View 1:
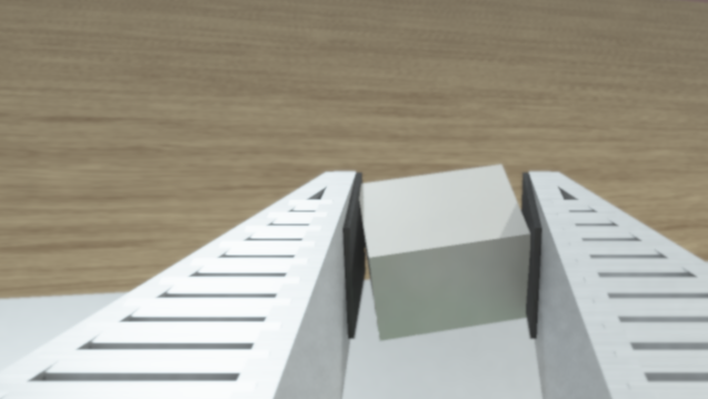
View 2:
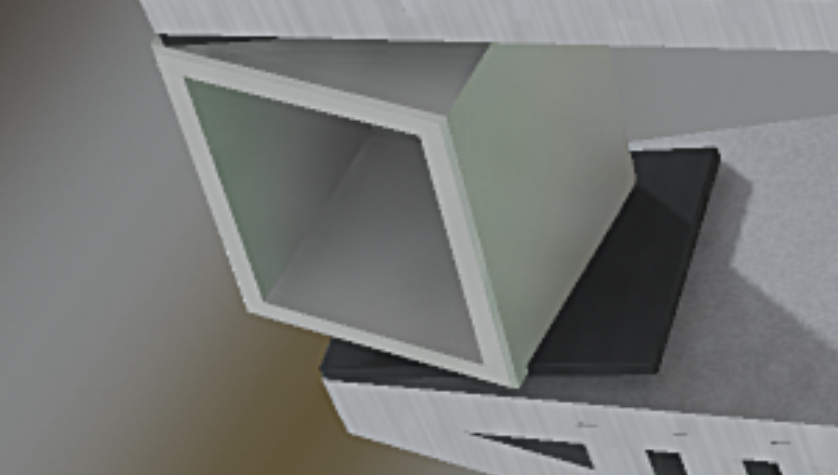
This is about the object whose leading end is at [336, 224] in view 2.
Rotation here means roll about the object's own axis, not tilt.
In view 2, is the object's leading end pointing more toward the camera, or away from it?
toward
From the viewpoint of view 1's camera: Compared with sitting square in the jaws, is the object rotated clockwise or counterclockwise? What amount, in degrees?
counterclockwise, 10°
